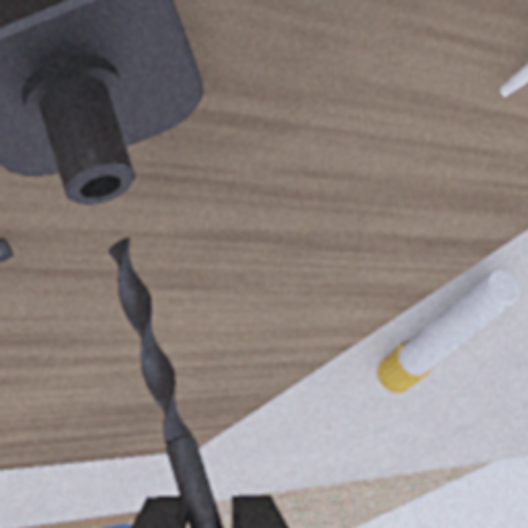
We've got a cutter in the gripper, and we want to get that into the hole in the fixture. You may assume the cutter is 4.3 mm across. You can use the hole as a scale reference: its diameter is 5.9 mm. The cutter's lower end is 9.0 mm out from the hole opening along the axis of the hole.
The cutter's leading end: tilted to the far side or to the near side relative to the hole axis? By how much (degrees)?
0°
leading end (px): [118, 244]
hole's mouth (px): [101, 187]
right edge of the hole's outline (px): [121, 180]
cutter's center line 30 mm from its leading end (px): [182, 448]
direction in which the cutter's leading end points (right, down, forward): [-0.29, -0.93, 0.22]
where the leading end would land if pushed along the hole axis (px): [101, 187]
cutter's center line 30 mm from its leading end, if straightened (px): [181, 448]
